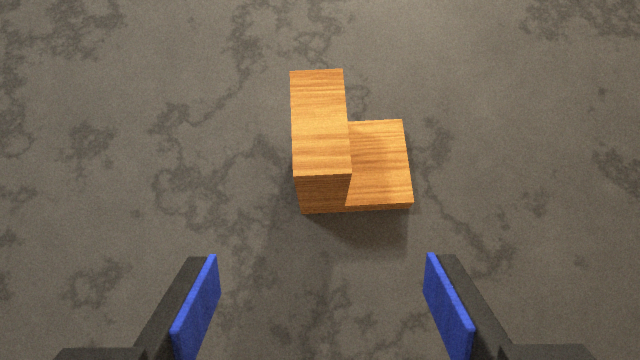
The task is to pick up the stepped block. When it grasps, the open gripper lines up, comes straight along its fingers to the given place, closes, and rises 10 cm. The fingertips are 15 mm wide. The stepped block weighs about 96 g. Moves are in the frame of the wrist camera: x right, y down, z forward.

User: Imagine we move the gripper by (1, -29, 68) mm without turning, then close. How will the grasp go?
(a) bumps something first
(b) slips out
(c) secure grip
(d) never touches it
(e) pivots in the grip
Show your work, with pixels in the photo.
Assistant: Open fingertips: (258, 181) and (385, 180)
Their height above the table: 62 mm
Way in: clear.
The fingers overlap it by 9 mm from their tips.
Width at the pads: 27 mm
Once gripped, the pads press on it head-on.
Weight: about 96 g
Center of mass: (333, 153)
The pads can hold that.
Answer: c
